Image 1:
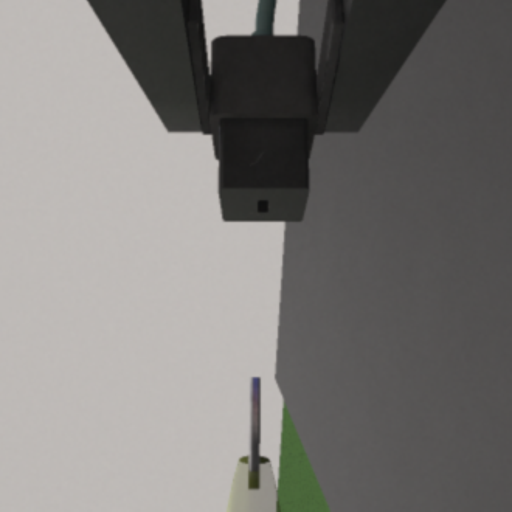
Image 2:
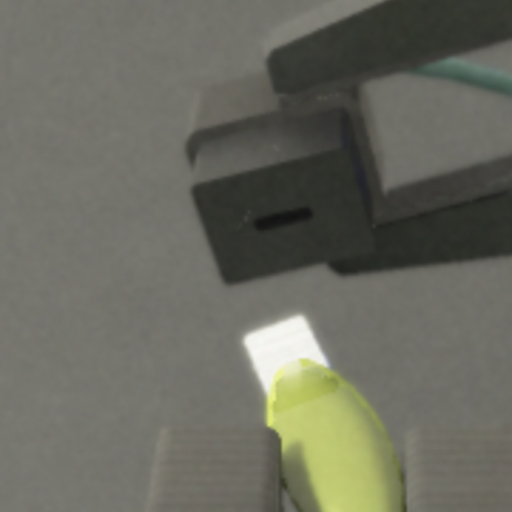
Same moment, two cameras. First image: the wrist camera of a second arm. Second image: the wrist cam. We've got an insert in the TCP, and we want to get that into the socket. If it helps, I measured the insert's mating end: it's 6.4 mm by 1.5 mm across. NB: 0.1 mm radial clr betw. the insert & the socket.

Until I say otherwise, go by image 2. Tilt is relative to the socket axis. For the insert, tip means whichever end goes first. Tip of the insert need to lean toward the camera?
Yes
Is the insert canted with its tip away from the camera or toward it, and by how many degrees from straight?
Tip away from the camera, 6°
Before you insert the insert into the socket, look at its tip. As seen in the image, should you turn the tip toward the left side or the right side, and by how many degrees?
The right side, 14 degrees
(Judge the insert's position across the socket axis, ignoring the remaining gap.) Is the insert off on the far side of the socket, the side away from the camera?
No
